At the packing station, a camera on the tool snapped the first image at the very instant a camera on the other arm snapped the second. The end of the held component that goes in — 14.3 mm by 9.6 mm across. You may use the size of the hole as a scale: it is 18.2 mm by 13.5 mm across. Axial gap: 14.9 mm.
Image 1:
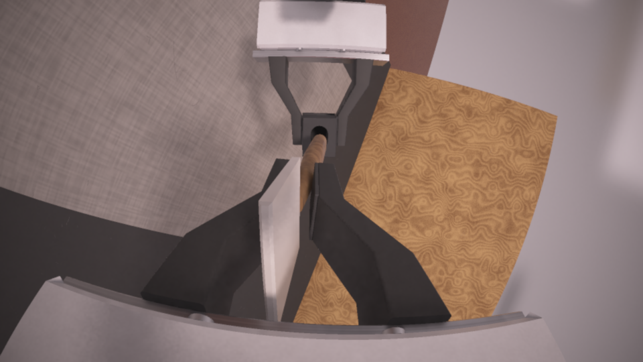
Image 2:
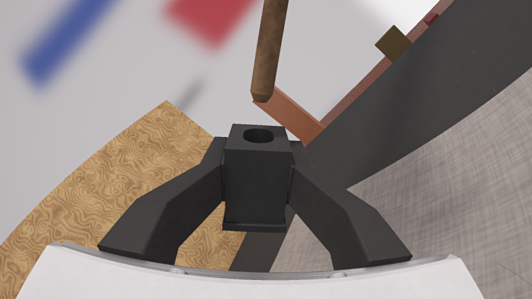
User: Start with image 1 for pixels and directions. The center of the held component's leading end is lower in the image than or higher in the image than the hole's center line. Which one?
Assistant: Lower
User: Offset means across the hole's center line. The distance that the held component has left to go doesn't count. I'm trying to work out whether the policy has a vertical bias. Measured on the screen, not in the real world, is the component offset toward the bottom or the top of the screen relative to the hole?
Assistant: Bottom
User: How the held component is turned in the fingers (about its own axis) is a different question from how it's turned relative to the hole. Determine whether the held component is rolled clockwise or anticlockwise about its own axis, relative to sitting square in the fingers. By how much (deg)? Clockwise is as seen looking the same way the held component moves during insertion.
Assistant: 4.5° anticlockwise
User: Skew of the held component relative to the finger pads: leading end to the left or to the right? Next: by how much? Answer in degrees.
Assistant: 6.0° right
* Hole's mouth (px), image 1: [319, 137]
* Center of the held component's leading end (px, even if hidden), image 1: [319, 143]
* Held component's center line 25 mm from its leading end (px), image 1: [317, 149]
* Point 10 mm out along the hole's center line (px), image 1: [319, 139]
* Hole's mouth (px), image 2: [258, 135]
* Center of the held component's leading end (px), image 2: [260, 100]
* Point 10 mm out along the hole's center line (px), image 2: [260, 113]
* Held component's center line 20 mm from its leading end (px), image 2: [267, 53]
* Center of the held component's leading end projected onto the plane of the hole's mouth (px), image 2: [258, 133]
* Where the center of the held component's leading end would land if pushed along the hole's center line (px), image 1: [319, 140]
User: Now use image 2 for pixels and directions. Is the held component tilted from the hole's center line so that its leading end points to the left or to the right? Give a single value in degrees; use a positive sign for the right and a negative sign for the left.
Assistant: -4.8
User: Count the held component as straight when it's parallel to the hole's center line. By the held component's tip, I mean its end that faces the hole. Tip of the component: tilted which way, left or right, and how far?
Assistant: 4.8° to the left
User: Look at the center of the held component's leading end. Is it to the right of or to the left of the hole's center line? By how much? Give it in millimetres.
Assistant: 0.3 mm left
